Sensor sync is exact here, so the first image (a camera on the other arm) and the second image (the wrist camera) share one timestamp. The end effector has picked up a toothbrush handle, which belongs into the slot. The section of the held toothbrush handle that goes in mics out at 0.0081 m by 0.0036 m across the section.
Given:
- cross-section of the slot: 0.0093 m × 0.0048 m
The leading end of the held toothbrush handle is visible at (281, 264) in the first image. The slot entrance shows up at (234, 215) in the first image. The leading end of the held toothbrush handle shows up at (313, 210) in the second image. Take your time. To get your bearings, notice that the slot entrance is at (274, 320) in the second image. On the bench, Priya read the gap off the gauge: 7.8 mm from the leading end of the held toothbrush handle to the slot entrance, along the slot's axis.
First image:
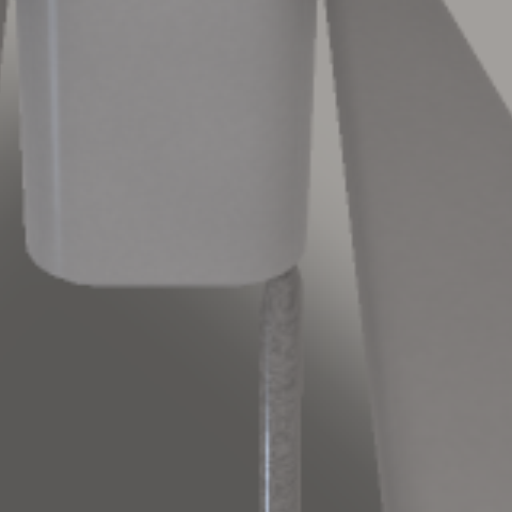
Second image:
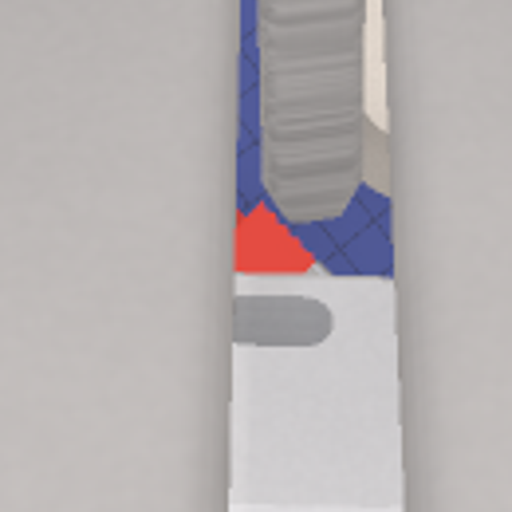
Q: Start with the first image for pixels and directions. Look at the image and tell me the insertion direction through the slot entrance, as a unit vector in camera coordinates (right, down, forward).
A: [0.00, -0.87, -0.49]
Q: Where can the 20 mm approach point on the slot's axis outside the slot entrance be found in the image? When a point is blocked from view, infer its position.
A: (231, 385)
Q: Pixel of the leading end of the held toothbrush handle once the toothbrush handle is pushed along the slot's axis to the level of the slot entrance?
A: (283, 196)
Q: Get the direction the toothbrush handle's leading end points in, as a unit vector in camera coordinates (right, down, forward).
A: [-0.02, -0.90, -0.44]
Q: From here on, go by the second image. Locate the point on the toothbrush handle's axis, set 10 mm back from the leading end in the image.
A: (312, 120)
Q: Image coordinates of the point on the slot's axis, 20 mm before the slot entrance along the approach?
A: (286, 146)
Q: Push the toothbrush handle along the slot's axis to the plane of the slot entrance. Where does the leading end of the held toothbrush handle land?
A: (308, 275)
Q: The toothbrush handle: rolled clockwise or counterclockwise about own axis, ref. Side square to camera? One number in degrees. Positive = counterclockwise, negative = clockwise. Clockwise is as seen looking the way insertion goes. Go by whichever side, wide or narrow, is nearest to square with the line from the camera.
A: 9.5
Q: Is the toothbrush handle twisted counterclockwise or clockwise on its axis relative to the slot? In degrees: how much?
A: 9.5° counterclockwise
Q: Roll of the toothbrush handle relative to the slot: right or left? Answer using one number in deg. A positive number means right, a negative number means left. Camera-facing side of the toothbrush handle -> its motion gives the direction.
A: 9.5
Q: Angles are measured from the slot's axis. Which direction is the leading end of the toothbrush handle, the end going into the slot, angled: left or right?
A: right
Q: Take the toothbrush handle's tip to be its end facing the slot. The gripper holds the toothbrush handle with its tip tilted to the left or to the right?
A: The tip is tilted to the right.
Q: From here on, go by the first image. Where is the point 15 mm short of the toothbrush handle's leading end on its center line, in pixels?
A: (280, 393)
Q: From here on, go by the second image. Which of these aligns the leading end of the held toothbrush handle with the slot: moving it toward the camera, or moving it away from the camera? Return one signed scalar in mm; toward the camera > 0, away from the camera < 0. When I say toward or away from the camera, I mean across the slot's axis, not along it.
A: 4.6
